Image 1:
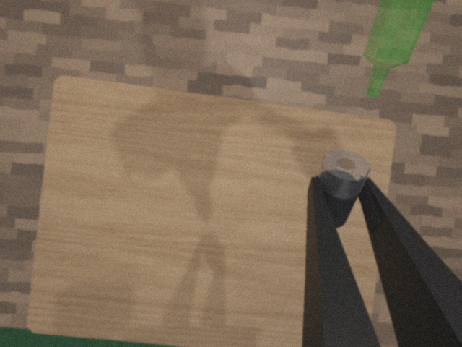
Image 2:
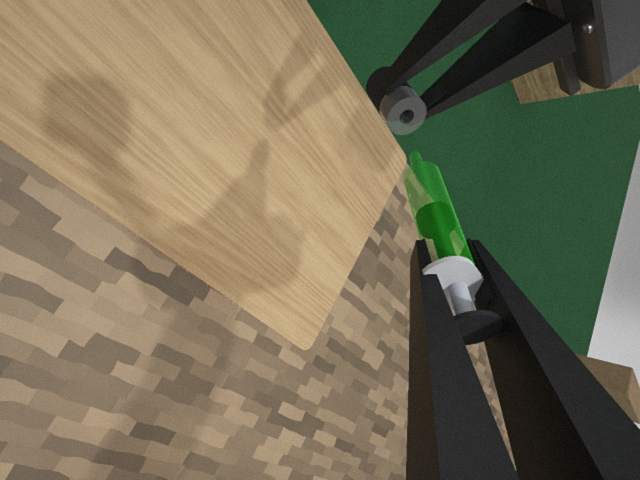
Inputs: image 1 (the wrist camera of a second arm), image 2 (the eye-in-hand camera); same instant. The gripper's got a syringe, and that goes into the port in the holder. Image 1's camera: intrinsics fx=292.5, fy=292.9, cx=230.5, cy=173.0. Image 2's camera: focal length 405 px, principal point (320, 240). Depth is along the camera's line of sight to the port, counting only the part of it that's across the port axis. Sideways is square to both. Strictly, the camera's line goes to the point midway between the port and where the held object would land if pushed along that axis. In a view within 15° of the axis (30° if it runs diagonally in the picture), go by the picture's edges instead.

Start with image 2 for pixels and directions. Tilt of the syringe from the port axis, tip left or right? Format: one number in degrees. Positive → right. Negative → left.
+9.2
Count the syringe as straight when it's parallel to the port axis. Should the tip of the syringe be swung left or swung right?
It should be swung left.
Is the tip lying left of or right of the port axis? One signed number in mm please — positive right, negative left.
-6.5
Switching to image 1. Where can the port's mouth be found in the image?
(346, 163)
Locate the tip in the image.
(371, 95)
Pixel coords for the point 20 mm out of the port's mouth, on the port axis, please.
(361, 124)
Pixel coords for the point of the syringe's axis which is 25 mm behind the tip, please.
(399, 18)
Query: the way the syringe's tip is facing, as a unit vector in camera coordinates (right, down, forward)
[-0.07, 0.81, 0.59]
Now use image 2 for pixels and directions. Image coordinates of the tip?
(414, 155)
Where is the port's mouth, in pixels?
(406, 116)
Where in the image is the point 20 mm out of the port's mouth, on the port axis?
(423, 139)
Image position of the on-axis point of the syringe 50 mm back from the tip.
(444, 246)
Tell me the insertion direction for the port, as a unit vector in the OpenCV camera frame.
[-0.21, -0.70, 0.68]
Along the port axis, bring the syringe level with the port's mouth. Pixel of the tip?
(391, 121)
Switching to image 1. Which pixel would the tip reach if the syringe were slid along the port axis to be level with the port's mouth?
(349, 153)
